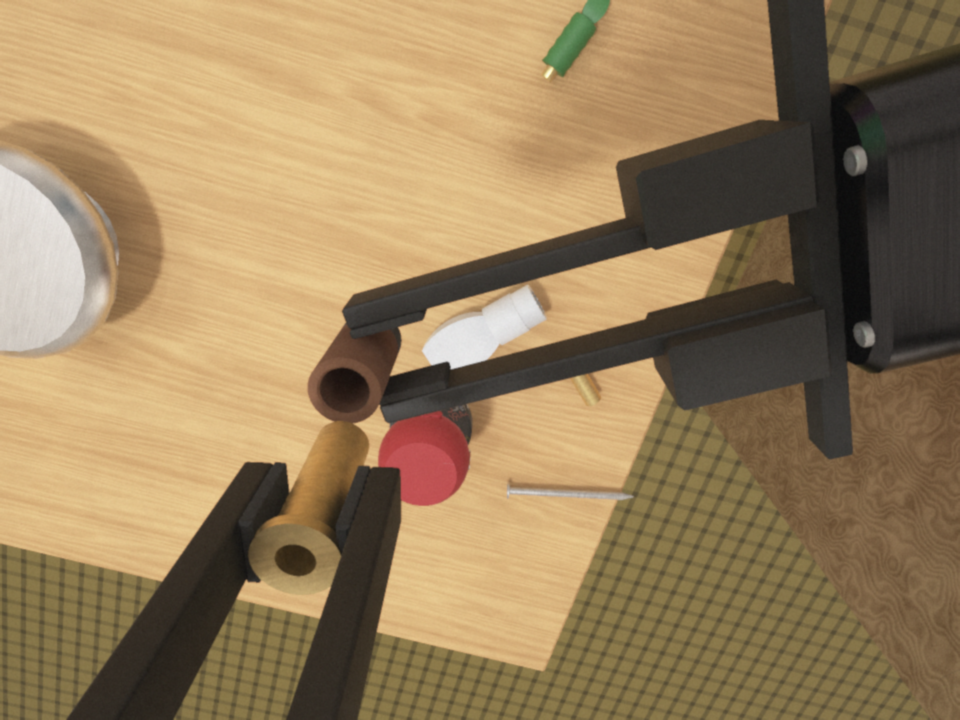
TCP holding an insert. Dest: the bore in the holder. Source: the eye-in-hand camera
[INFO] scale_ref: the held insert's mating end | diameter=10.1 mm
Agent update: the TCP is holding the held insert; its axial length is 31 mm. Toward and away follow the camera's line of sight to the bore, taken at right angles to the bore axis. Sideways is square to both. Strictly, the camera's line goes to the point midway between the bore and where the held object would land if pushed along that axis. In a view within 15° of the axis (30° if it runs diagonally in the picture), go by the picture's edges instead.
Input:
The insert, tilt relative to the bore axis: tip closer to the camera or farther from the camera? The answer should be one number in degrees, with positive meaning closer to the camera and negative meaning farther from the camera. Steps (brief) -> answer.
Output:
If it were straight, the insert would be seen about 33° from end-on
It's seen about 35° from end-on
Its back end leans 35 - 33 = 2° farther from the camera, so its tip points closer to the camera
=> 2
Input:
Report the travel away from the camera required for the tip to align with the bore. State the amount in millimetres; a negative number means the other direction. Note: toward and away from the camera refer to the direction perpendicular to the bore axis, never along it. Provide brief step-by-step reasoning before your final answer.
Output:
Tip at (343, 443), bore at (344, 391)
Gap along the axis ≈ 10.3 mm
Pushed straight in, it lands at (354, 418)
Its miss has a component of 20.1 px farther from the camera
Scale that way ≈ 4.24 px/mm
Offset = 20.1 / 4.24 = 4.7 mm
=> -4.7
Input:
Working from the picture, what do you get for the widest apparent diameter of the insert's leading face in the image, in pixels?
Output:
53
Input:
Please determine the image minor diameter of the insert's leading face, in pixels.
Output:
43
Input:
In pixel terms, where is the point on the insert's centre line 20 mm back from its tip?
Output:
(315, 510)
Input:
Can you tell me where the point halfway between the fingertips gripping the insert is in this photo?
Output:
(325, 490)
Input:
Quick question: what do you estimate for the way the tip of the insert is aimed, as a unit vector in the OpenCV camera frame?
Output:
[0.02, -0.42, 0.91]
